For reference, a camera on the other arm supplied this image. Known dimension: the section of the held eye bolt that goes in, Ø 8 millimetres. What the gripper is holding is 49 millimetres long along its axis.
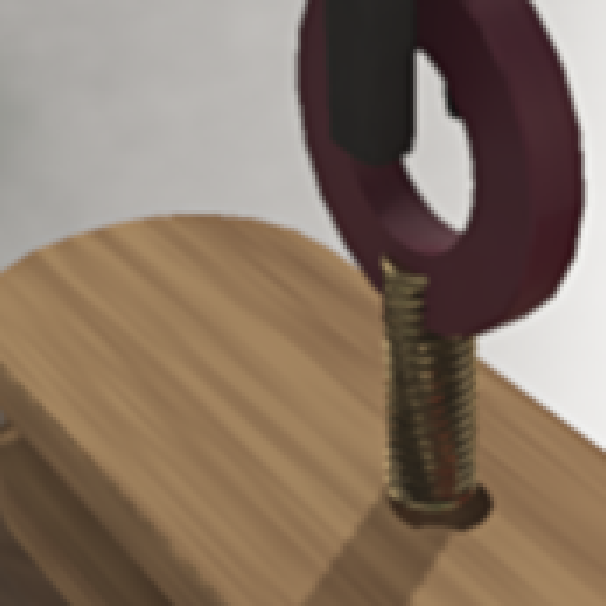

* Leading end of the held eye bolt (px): (432, 487)
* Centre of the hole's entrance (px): (441, 502)
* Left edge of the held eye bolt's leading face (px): (388, 486)
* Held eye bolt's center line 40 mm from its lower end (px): (428, 53)
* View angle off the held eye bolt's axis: 54°
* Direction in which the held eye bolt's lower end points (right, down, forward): [0.06, 0.81, 0.58]
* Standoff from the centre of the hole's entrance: 0.3 mm
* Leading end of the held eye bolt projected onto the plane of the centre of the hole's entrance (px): (431, 490)
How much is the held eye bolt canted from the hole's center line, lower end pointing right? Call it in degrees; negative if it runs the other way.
3
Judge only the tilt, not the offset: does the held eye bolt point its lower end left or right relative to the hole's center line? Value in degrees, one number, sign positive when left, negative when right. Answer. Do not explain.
-3
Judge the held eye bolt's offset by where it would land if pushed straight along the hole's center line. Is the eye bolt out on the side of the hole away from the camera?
Yes
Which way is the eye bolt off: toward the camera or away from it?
Away from the camera, 1.7 mm.
